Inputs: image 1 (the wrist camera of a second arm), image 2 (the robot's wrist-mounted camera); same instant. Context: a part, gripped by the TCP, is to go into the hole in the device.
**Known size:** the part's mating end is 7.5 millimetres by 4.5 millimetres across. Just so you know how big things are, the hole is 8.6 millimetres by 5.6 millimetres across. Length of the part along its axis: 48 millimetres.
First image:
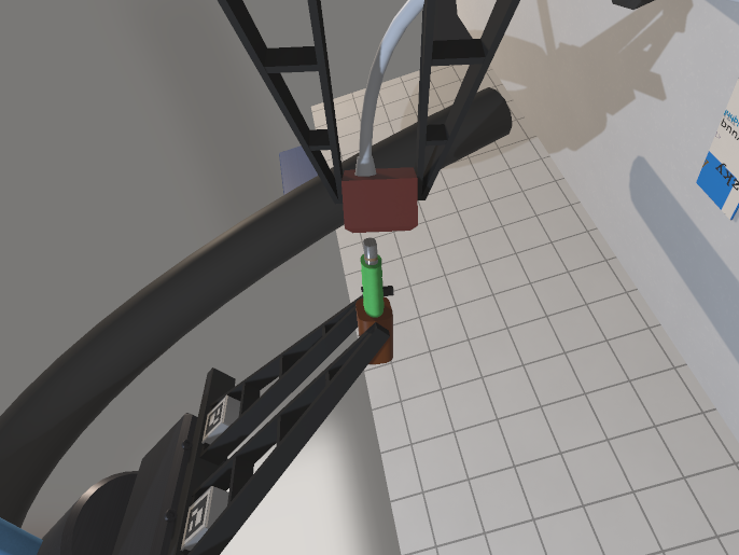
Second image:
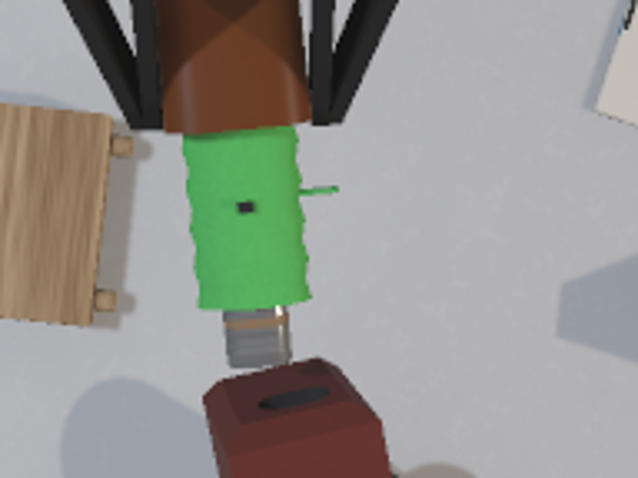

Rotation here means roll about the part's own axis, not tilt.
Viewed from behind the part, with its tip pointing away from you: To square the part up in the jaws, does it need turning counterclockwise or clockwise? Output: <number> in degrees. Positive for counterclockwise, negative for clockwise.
0.0
